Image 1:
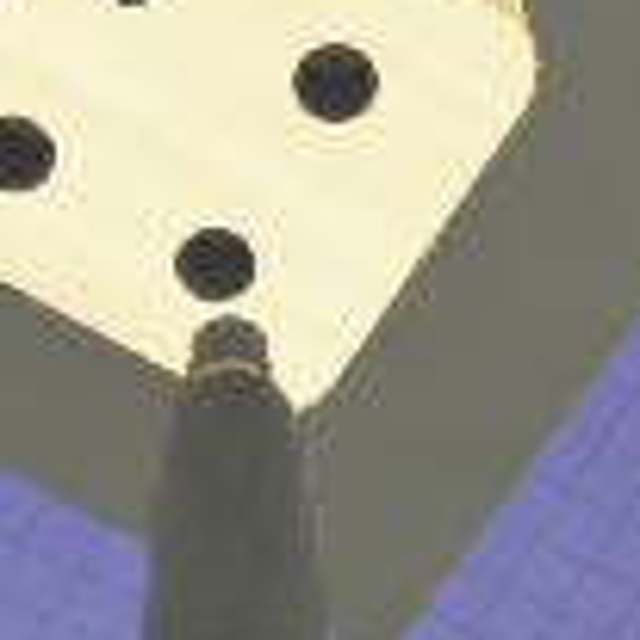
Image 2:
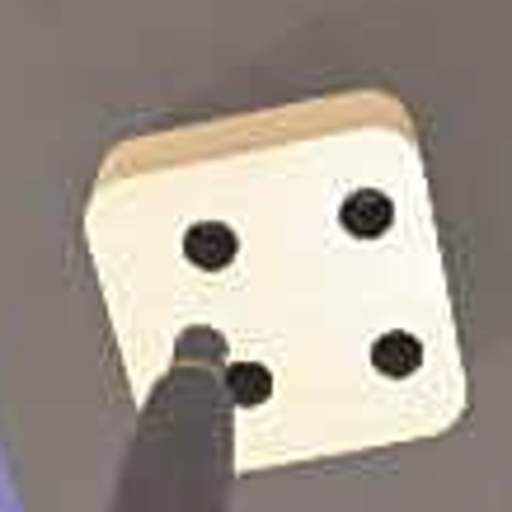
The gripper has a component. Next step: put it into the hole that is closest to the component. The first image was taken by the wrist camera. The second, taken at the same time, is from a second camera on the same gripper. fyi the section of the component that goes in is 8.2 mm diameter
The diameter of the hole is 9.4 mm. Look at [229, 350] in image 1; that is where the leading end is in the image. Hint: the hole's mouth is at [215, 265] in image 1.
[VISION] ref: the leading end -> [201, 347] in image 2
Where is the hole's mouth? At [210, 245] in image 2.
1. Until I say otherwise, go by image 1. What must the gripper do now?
Swing the component's rear end 3° left, pivoting on its leading end. Move the component 2.5 mm left and 3.4 mm away from the camera. Then slide it straight in.
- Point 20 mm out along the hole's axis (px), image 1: [205, 344]
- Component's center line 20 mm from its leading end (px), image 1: [232, 445]
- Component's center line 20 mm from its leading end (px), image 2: [187, 419]
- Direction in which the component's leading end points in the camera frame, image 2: [0.07, -0.45, 0.89]
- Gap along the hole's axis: 27.5 mm
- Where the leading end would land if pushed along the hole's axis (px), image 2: [211, 269]
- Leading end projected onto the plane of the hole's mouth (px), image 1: [241, 240]
